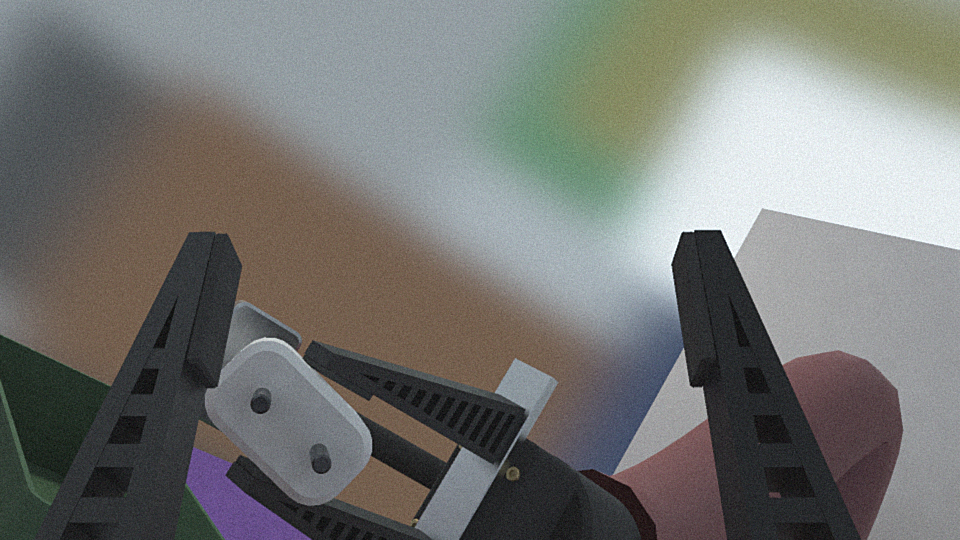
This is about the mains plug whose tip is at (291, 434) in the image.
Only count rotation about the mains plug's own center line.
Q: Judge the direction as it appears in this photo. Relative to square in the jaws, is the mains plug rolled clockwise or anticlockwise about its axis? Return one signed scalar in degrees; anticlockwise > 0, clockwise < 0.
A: -13
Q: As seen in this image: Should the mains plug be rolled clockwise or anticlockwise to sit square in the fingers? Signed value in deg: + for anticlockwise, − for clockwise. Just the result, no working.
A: 13
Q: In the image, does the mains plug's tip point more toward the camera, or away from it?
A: toward
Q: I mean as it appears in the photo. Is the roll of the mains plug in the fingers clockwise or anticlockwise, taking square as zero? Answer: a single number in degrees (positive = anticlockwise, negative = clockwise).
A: -13
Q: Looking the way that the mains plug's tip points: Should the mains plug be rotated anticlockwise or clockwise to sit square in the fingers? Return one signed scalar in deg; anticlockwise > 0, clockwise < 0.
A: -13
